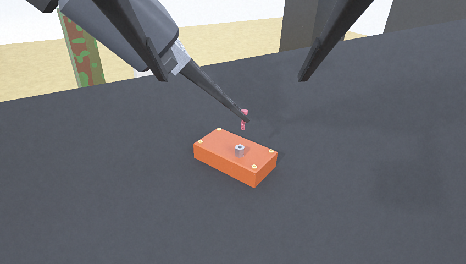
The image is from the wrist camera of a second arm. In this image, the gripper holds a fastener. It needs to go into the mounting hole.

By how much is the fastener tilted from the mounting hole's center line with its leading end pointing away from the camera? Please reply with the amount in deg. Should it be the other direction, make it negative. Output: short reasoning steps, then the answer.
Leading end at [242, 129]
20 mm back along its center line: [244, 110]
If it were straight, that would be at [243, 111]
The difference has a component of 0.9 px away from the camera
At about 0.48 px/mm, that's 0.9 / 0.48 = 1.9 mm
Its back end leans asin(1.9 / 20) = 5° that way, so its leading end points toward the camera
Final answer: -5

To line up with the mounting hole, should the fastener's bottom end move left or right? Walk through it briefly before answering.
Leading end at [242, 129], mounting hole at [239, 147]
Gap along the axis ≈ 20.9 mm
Pushed straight in, it lands at [241, 146]
Its miss has a component of 1.8 px right
Scale that way ≈ 0.97 px/mm
Offset = 1.8 / 0.97 = 1.9 mm
Final answer: left

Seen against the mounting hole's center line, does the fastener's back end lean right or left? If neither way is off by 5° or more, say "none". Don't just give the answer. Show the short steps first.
Leading end at [242, 129]
20 mm back along its center line: [244, 110]
If it were straight, that would be at [243, 111]
The difference has a component of 0.7 px right
At about 1.04 px/mm, that's 0.7 / 1.04 = 0.7 mm
Its back end leans asin(0.7 / 20) = 2° that way, so its leading end points left
Final answer: none

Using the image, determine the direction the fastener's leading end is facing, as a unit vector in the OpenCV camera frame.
[-0.07, 0.89, 0.45]
